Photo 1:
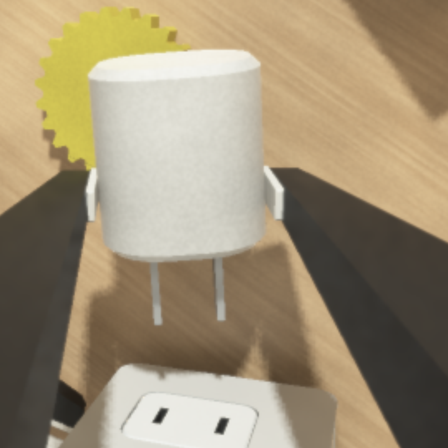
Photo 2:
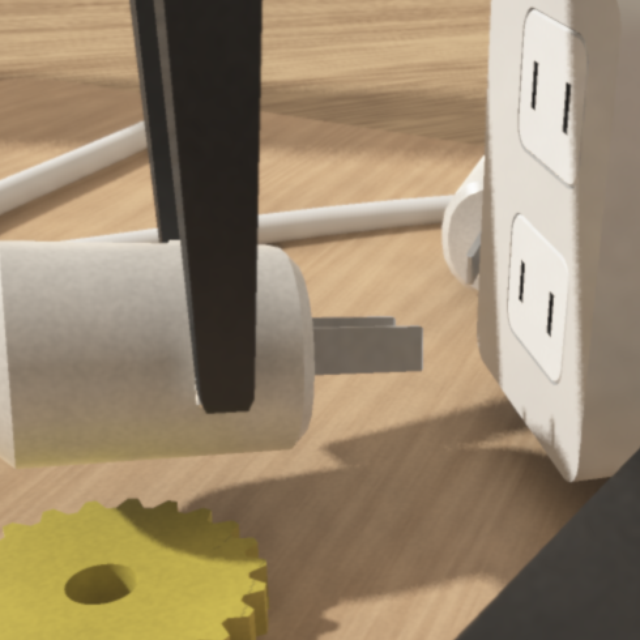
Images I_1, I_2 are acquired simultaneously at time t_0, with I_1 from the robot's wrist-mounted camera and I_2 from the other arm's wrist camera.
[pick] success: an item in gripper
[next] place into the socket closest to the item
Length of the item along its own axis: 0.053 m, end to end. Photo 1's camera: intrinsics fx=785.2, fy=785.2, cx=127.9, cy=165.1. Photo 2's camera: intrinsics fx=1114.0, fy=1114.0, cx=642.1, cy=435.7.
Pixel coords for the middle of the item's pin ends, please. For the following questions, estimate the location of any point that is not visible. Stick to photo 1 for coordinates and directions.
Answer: (188, 317)
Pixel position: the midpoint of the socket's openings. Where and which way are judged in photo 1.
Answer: (190, 420)
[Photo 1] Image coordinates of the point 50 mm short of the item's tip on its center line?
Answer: (173, 73)
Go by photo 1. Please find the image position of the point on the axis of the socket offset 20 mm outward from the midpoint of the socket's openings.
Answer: (192, 327)
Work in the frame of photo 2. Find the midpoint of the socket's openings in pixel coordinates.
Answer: (535, 297)
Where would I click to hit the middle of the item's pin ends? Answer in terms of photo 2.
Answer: (408, 342)
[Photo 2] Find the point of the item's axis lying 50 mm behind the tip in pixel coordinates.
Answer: (15, 353)
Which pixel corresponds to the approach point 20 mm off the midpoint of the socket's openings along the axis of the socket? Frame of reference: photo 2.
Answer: (405, 306)
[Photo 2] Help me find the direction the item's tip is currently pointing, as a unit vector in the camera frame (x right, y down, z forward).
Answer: [0.87, -0.07, 0.49]
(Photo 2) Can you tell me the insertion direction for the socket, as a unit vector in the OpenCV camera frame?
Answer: [0.90, -0.11, 0.41]
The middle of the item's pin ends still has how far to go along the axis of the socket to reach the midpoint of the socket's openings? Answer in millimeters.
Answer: 20.0 mm
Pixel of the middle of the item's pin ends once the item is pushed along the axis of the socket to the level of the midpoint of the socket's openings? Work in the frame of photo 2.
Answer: (537, 332)
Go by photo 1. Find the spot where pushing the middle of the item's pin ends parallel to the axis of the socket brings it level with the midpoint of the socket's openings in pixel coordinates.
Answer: (187, 407)
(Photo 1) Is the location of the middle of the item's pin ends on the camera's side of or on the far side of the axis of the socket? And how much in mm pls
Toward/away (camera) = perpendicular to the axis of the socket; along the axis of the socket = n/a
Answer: far side, 5.2 mm
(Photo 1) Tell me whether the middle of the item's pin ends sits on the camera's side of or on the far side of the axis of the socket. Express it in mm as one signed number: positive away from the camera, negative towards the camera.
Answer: +5.2
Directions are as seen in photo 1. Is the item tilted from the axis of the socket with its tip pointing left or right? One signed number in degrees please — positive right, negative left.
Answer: +4
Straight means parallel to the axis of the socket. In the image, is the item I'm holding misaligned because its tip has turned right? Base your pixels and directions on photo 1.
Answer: Yes
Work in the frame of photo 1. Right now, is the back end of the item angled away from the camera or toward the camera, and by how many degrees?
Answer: Toward the camera, 4 degrees
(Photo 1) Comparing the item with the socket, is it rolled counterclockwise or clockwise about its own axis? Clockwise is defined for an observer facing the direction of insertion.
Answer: counterclockwise
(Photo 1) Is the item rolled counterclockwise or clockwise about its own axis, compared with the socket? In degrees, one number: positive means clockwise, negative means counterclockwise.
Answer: -18
